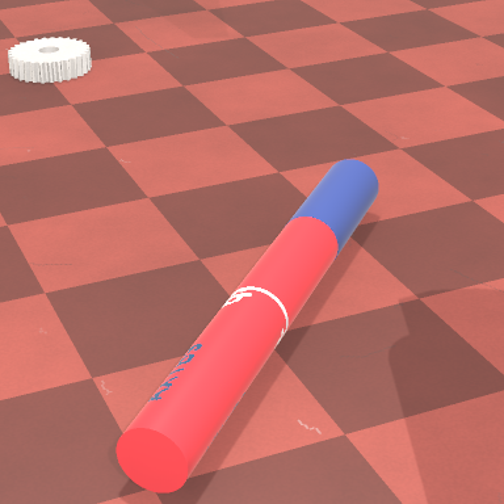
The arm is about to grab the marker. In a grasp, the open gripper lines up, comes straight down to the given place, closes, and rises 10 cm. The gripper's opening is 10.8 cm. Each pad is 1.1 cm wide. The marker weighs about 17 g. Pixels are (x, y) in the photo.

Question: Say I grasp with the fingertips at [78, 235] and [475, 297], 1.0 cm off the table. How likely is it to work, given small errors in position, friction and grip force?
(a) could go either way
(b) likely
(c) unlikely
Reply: a
